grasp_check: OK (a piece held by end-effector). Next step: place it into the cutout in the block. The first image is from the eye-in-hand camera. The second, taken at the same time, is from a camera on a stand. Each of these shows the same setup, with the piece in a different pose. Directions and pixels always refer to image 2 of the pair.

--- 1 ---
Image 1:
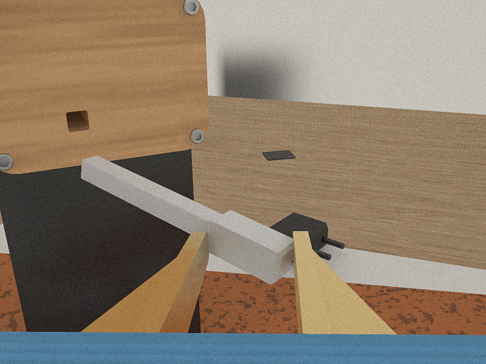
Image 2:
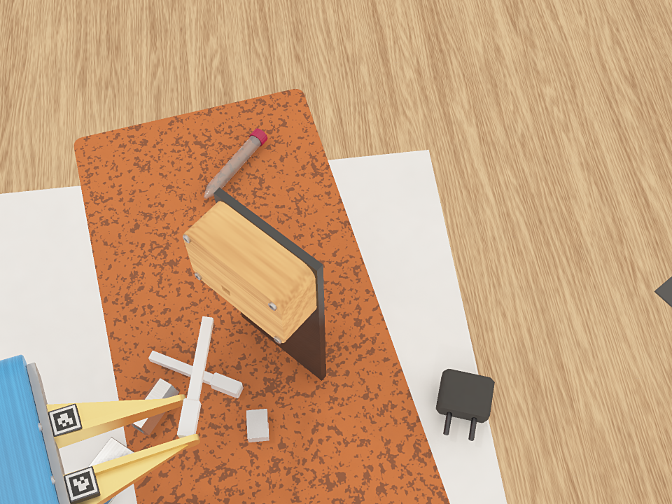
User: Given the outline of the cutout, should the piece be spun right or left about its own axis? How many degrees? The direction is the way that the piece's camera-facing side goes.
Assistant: left, 7 degrees

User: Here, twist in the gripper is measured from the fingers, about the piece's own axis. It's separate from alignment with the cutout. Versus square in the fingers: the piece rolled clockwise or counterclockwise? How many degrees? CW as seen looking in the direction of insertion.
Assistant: clockwise, 23 degrees

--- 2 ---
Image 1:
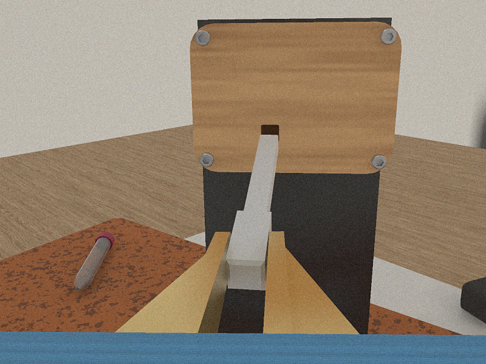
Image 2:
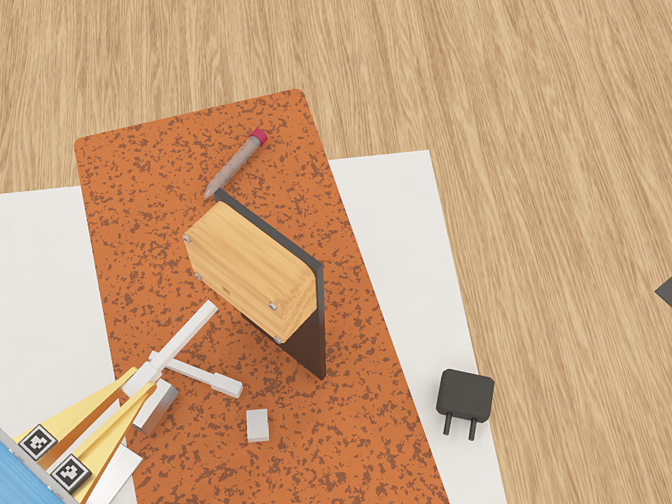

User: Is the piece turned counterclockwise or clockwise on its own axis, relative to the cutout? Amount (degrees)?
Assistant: 0 degrees

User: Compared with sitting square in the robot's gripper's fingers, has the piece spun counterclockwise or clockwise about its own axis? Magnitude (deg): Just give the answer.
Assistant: clockwise, 1 degree

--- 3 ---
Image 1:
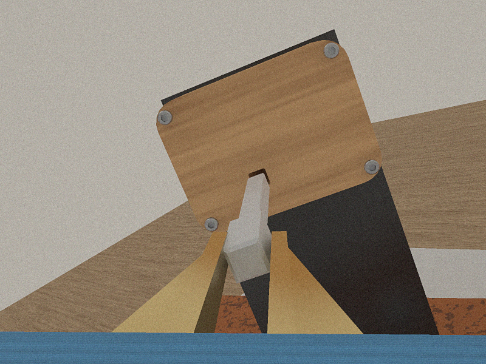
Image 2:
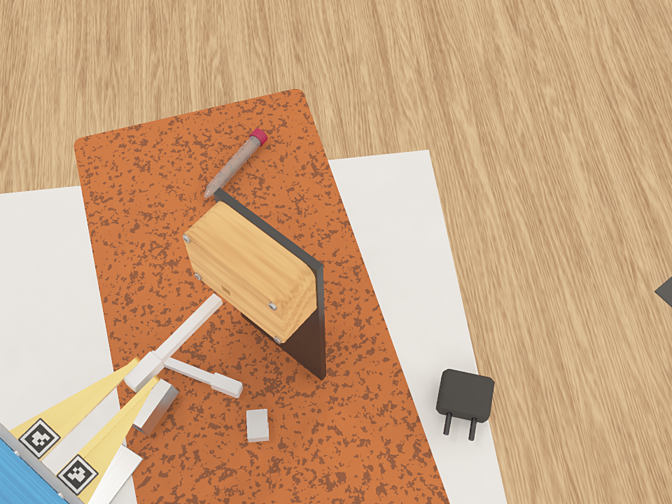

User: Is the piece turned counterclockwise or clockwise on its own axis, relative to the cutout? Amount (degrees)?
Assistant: 0 degrees

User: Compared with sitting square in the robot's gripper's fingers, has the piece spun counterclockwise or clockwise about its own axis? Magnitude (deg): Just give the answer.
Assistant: counterclockwise, 20 degrees

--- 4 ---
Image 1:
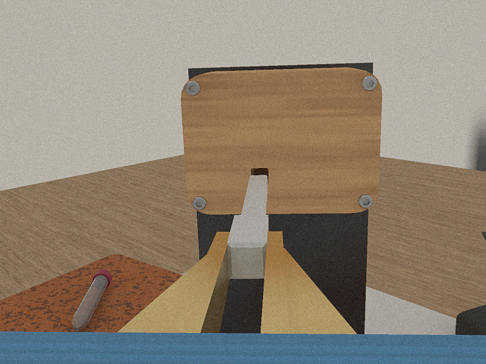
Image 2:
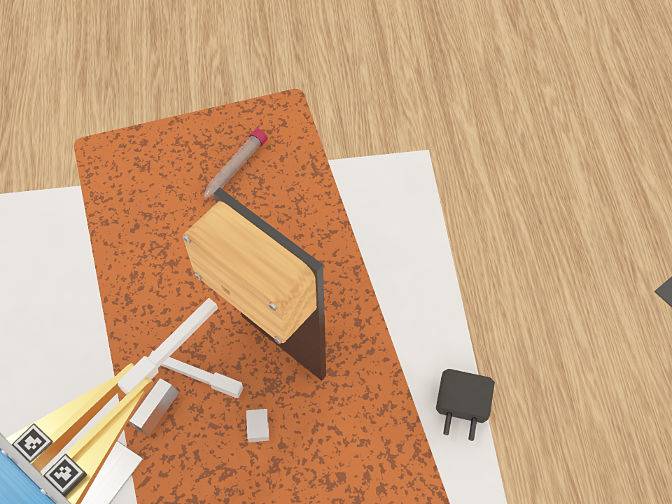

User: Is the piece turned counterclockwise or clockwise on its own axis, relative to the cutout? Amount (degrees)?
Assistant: 0 degrees

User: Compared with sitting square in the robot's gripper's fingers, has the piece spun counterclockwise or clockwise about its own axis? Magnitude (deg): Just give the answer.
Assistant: 0 degrees

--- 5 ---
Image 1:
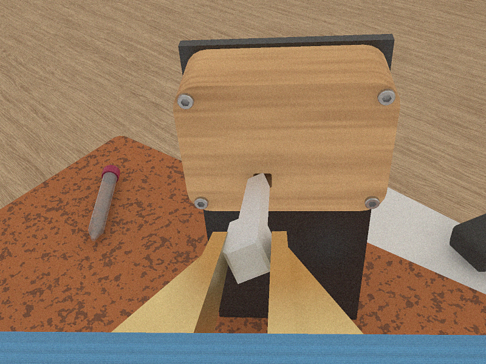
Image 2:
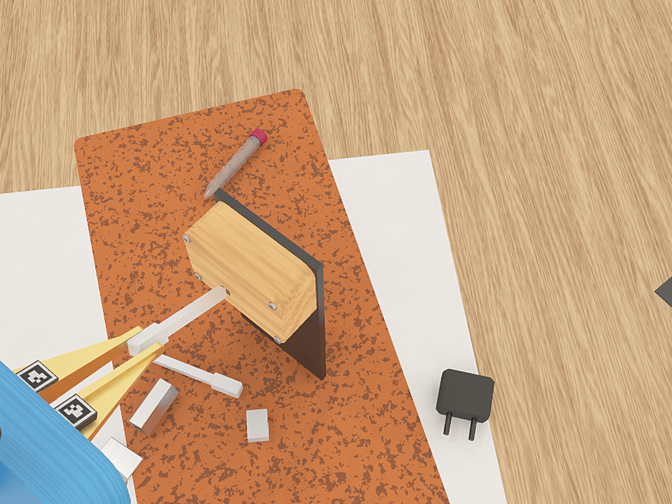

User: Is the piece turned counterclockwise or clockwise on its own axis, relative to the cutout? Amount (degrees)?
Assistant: counterclockwise, 23 degrees

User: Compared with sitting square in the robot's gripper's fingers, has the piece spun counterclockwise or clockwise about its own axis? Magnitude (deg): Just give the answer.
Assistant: counterclockwise, 23 degrees

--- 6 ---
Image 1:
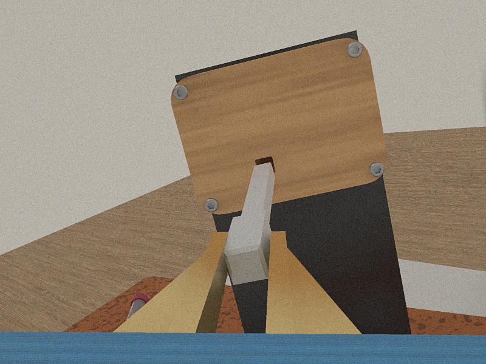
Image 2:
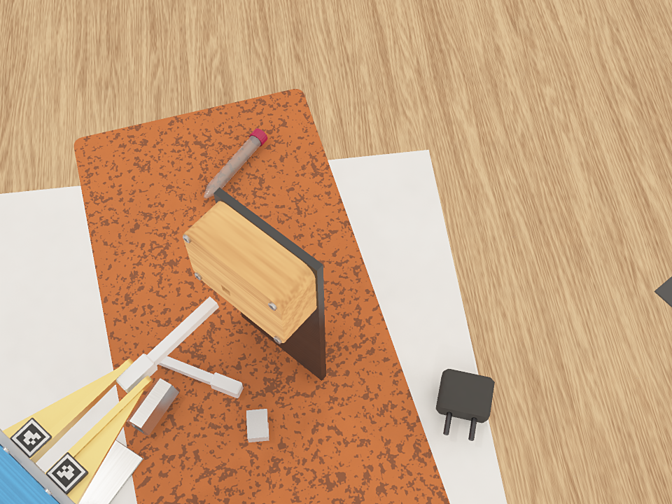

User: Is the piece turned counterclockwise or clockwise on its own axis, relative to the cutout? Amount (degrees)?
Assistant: counterclockwise, 1 degree

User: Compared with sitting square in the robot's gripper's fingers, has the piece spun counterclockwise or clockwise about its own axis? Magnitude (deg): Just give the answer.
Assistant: counterclockwise, 13 degrees
